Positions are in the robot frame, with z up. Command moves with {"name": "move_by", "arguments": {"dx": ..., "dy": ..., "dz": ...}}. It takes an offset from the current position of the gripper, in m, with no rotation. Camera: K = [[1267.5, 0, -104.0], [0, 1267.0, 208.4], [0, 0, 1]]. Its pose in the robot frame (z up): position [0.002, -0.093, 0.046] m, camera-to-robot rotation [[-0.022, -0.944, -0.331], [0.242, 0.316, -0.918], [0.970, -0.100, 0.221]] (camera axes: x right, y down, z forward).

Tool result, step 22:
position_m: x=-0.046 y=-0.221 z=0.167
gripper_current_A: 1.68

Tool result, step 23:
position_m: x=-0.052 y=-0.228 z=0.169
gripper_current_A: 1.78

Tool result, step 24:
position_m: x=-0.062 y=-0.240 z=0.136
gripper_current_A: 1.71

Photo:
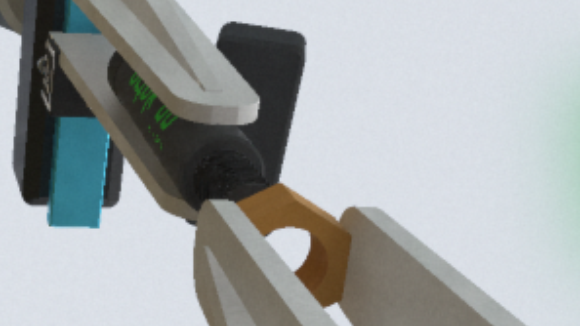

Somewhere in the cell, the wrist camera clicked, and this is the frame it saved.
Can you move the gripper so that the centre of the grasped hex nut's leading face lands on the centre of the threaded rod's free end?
{"name": "move_by", "arguments": {"dx": 0.001, "dy": -0.011, "dz": 0.002}}

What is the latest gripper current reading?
1.71 A

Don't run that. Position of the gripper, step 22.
x=-0.046 y=-0.221 z=0.167
